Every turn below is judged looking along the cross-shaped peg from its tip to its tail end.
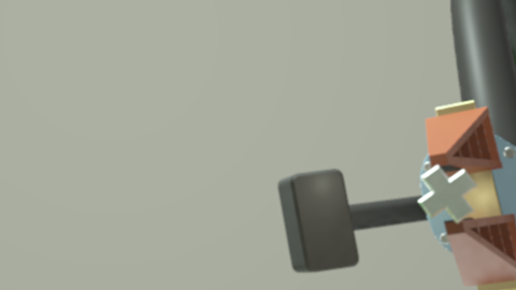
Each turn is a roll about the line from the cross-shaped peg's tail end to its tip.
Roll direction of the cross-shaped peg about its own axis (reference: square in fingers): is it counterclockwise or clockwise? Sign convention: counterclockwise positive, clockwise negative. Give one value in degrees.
25
